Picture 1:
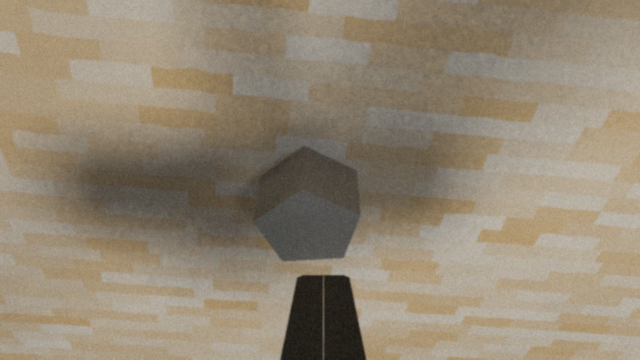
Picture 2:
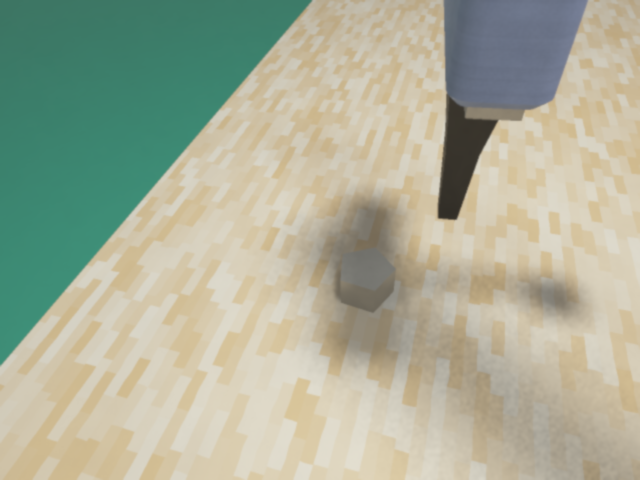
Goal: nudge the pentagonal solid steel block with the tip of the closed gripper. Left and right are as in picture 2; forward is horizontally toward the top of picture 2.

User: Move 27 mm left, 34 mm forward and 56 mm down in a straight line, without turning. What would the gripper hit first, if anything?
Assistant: Nothing
